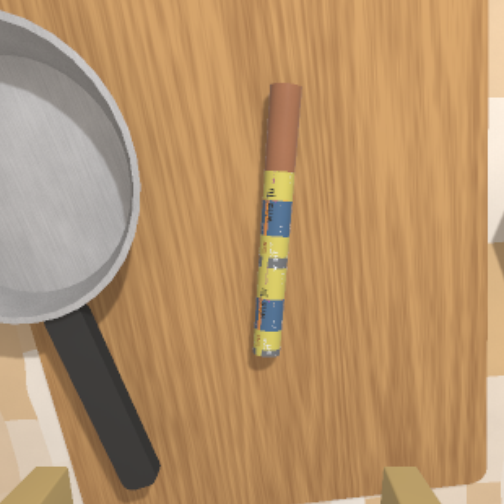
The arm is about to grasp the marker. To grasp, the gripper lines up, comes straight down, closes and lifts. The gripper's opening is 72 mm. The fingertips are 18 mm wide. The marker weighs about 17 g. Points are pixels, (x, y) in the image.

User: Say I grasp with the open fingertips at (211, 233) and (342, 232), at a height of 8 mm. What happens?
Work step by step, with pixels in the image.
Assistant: Way in: clear.
The fingers overlap it by 8 mm from their tips.
Width at the pads: 16 mm
Once gripped, the pads press on it head-on.
Weight: about 17 g
Center of mass: (275, 230), 2 mm horizontally from the middle of where it's gripped
The pads can hold that.
Answer: It's held firmly, and lifts cleanly.
